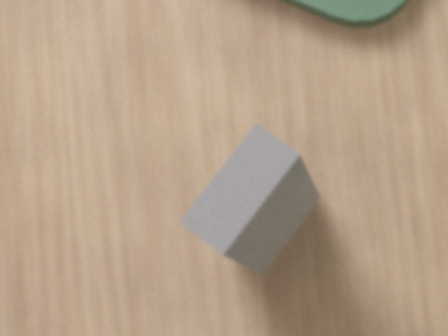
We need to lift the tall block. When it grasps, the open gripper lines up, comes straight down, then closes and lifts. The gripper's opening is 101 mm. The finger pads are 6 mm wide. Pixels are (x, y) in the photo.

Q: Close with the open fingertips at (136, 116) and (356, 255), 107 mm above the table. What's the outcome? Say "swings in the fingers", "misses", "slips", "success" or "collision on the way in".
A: success
